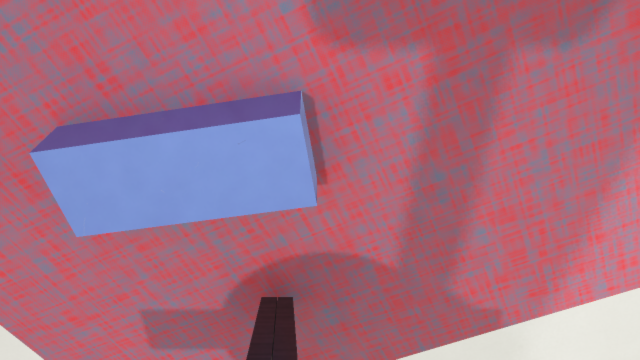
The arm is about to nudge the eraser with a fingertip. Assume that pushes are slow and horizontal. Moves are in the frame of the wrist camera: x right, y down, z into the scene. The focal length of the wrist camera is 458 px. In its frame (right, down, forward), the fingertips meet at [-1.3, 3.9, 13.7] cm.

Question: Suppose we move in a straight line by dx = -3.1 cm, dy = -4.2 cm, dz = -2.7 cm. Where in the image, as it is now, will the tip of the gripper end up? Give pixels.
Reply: [138, 165]

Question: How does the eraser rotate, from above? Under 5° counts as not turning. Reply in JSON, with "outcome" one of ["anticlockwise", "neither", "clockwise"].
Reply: {"outcome": "clockwise"}

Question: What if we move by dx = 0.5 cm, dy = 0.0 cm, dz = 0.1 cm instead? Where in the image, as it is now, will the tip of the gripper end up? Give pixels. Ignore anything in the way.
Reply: [295, 307]
